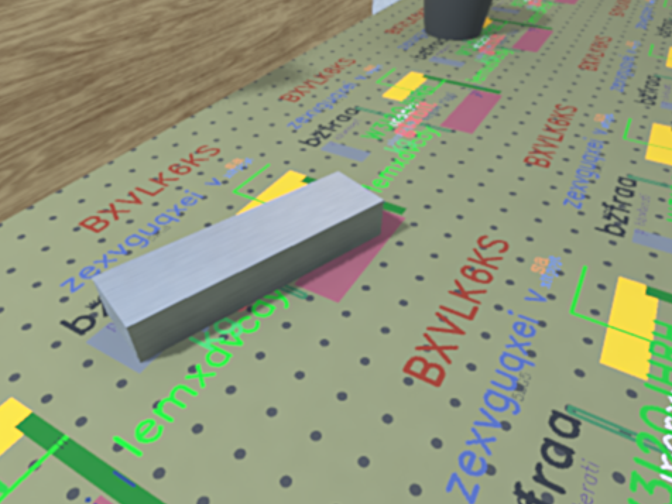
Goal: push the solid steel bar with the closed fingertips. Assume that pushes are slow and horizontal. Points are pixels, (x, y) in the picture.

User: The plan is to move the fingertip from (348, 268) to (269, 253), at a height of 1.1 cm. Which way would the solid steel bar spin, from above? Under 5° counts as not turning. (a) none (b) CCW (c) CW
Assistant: b
